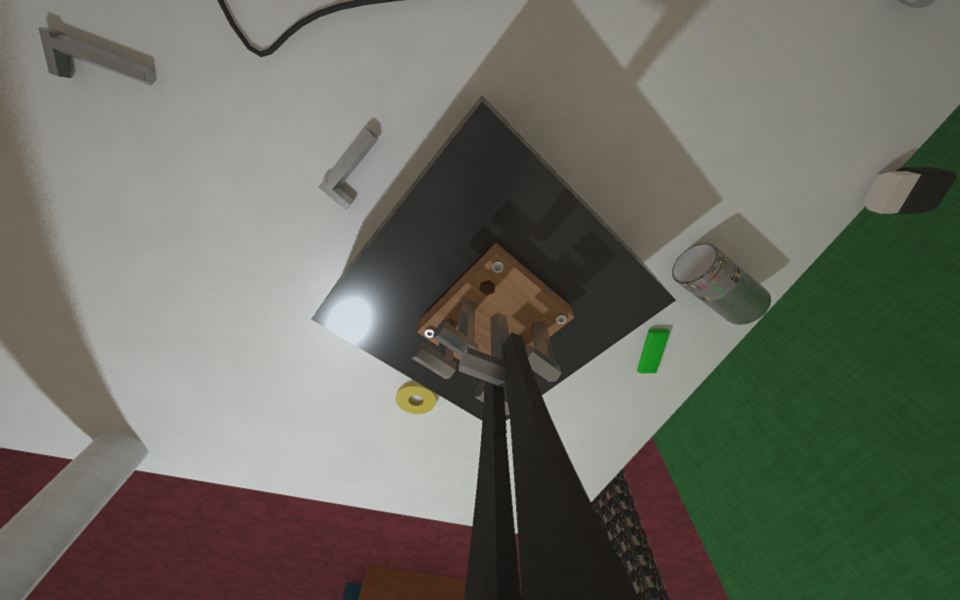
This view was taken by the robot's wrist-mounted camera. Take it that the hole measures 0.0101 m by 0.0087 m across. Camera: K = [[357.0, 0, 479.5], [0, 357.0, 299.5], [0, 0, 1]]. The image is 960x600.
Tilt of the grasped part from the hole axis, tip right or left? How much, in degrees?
0.1 degrees right
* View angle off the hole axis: 30.5 degrees
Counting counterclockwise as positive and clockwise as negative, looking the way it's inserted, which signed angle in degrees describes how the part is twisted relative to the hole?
18.3°
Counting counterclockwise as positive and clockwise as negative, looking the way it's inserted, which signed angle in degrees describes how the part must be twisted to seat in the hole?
-18.3°
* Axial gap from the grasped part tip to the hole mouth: 23.8 mm
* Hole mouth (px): (487, 287)
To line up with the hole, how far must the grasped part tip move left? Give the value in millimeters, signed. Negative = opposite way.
4.9
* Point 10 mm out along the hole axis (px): (487, 297)
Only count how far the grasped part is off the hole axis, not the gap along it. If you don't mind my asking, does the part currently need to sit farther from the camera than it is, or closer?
closer
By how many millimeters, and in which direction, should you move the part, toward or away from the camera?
5.0 mm toward the camera
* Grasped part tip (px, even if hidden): (498, 320)
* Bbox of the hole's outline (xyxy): [479, 280, 496, 295]
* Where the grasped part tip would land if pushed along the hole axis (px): (496, 295)
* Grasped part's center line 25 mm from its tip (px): (500, 345)
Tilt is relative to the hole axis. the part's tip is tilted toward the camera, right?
no
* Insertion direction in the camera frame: [0.00, -0.54, 0.84]
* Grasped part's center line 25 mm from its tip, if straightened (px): (501, 353)
